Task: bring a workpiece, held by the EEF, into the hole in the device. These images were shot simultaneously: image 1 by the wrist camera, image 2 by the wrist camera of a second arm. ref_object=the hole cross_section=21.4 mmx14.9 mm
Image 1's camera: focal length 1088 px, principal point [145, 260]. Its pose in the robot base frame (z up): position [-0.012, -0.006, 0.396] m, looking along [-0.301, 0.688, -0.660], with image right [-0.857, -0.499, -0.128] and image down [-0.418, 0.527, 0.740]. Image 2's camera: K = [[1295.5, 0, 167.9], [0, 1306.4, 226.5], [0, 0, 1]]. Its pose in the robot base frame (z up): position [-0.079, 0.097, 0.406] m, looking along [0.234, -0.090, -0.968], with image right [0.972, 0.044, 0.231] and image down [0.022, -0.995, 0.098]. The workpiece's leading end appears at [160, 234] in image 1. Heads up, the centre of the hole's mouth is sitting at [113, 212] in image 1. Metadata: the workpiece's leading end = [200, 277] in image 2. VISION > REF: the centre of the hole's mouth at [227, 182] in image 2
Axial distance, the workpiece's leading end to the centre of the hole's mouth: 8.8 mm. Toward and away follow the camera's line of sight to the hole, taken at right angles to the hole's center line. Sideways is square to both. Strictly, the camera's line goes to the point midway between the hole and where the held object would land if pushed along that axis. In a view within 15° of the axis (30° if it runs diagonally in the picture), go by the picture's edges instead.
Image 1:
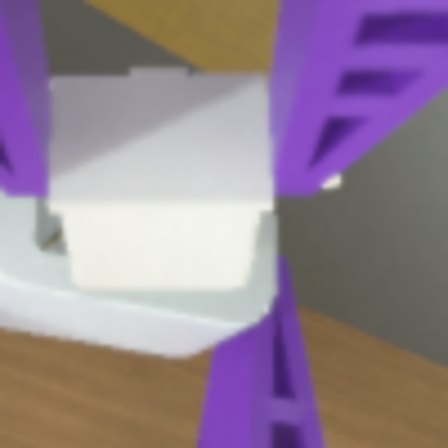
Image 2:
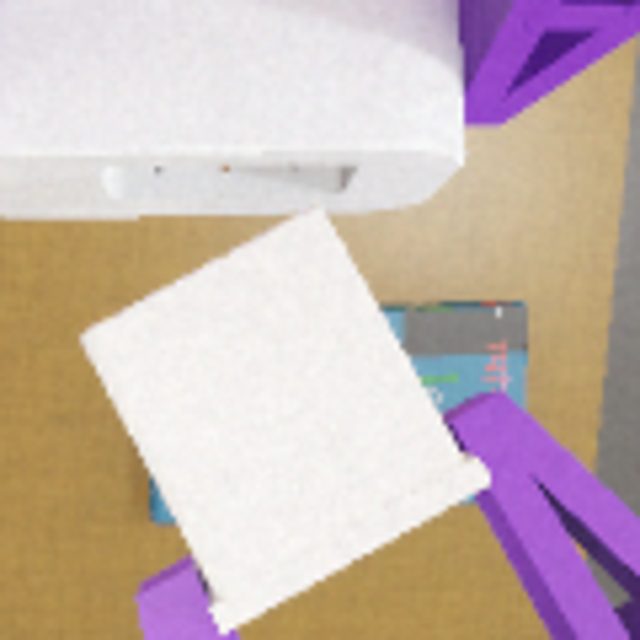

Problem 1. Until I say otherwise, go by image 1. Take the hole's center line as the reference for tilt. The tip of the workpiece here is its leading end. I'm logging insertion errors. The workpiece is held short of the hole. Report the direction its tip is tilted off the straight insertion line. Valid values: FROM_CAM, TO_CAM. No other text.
FROM_CAM
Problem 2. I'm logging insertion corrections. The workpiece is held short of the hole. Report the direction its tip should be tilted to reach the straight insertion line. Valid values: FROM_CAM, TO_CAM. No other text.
TO_CAM
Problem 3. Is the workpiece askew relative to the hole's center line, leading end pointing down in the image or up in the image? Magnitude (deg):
down, 20 deg
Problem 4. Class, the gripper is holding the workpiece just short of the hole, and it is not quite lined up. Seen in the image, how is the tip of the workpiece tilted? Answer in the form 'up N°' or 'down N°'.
down 20°
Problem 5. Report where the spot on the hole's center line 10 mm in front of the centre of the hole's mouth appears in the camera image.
[148, 183]
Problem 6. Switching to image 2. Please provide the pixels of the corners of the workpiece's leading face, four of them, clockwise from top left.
[76, 335], [321, 201], [307, 226], [94, 343]
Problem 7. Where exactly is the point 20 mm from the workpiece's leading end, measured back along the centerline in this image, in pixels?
[322, 500]
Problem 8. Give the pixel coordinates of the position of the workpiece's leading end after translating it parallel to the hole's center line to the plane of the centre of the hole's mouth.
[198, 169]
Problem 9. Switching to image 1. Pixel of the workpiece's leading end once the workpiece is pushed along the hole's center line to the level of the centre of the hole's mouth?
[129, 257]
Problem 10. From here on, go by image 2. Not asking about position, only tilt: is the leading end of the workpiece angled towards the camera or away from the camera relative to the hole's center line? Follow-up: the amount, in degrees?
towards, 1 deg
